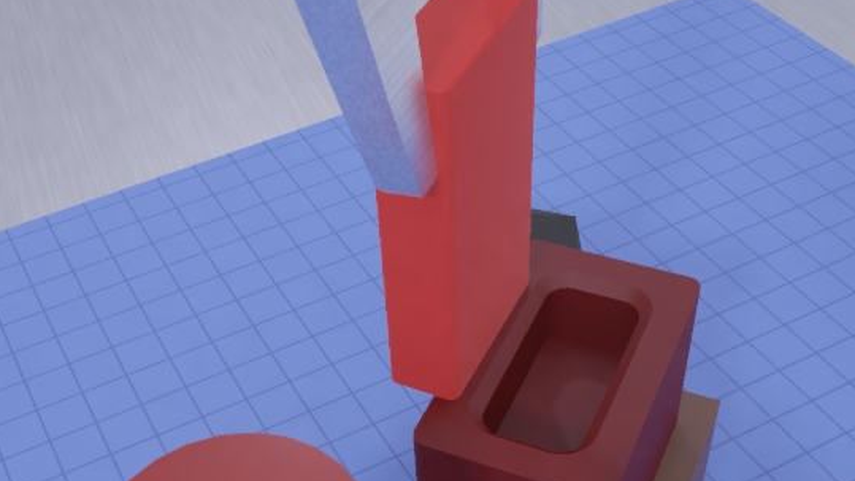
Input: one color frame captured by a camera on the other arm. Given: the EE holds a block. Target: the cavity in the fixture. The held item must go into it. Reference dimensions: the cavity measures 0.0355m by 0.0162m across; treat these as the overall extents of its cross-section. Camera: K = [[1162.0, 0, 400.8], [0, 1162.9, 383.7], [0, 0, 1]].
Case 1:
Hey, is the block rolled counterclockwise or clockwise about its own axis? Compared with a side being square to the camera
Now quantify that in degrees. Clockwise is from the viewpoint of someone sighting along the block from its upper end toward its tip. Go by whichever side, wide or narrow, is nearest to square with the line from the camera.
clockwise, 24.9°
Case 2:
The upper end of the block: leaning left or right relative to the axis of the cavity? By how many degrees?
0.0°
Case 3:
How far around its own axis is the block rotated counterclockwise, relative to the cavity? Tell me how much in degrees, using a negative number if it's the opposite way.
-1.3
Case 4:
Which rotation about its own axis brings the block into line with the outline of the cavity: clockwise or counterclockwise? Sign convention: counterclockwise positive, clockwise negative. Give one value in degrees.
1.3
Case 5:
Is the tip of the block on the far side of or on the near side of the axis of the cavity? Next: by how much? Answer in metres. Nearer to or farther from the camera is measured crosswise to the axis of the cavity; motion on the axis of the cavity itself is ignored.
far side, 0.0056 m
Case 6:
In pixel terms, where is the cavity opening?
[564, 355]
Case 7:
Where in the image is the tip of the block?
[462, 329]
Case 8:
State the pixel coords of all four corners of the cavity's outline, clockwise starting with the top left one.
[553, 274], [646, 297], [576, 450], [474, 419]
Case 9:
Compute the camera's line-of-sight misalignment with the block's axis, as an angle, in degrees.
46.1°
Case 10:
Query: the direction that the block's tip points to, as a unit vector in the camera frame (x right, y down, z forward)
[0.05, 0.69, 0.73]
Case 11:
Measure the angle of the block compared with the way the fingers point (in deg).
6.9°
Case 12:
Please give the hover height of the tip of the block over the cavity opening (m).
0.0001 m
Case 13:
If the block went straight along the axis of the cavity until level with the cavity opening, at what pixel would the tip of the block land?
[462, 329]
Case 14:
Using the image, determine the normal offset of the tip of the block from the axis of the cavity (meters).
0.0173 m
